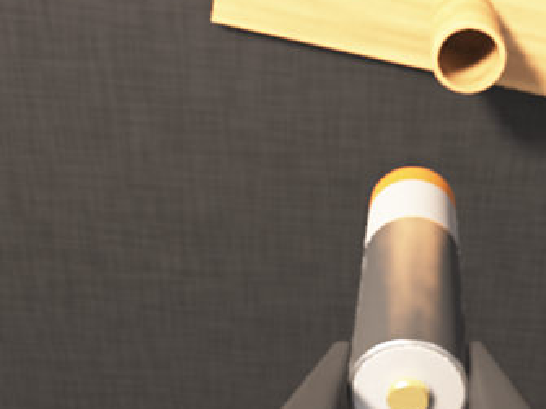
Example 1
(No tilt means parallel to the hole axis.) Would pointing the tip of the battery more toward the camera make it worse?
No

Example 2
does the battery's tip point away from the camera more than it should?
yes

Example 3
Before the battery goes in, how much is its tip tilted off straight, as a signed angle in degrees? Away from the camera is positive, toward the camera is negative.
+4°

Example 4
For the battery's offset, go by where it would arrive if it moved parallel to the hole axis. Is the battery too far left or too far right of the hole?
left

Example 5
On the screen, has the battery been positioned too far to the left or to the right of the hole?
It has been positioned too far to the left.

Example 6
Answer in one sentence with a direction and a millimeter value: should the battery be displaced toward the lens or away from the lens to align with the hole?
It should be displaced 1.3 mm toward the lens.

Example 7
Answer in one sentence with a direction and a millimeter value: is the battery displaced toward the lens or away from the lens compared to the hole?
It is displaced 1.3 mm away from the lens.
